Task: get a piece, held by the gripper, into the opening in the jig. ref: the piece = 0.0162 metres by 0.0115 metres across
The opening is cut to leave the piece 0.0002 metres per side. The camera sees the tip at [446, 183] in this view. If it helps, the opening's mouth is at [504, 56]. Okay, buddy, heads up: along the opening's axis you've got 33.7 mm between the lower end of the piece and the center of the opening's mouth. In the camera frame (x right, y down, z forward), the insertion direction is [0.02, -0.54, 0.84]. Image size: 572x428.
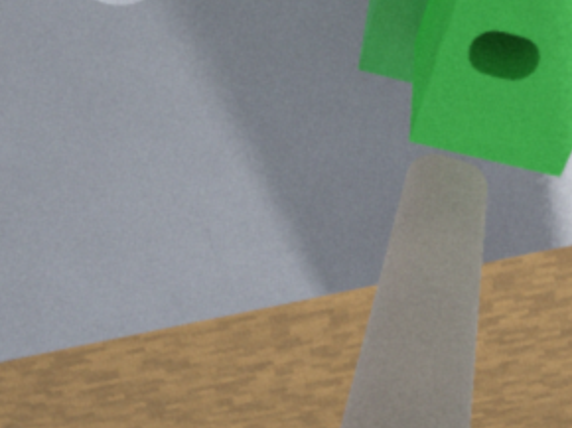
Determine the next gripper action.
Tilt the piece's tail end 4° to the right and 10° further from the camera, pivoting on its tip. Move the piece 14 mm to the right and 8 mm nearer to the camera. Then push it straight in.
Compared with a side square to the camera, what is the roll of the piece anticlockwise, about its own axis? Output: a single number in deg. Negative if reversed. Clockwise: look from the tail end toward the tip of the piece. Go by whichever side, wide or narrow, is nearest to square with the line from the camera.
-9
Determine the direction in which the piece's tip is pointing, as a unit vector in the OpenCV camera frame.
[0.12, -0.38, 0.92]
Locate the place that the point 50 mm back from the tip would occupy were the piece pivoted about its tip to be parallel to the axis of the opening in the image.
[448, 405]
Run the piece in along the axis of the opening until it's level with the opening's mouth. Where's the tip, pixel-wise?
[445, 90]
